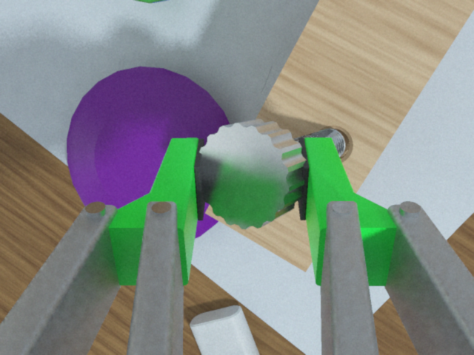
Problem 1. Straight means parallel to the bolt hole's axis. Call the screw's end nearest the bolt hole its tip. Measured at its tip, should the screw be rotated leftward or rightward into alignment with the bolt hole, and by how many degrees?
Leftward, 19°

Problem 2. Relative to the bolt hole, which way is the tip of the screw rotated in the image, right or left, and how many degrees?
Right, 19 degrees

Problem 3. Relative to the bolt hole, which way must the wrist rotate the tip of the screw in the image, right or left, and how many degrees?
Left, 19 degrees

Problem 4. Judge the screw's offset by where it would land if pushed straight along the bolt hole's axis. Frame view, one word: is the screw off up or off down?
up

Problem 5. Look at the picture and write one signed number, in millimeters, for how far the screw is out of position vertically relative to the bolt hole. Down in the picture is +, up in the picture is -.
-0.7 mm

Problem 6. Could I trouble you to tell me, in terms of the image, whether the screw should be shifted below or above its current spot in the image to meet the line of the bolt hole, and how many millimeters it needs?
Below, 0.7 mm

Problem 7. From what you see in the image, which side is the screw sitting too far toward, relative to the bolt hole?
The left

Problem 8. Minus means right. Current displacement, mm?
0.6 mm

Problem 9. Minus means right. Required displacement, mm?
-0.6 mm
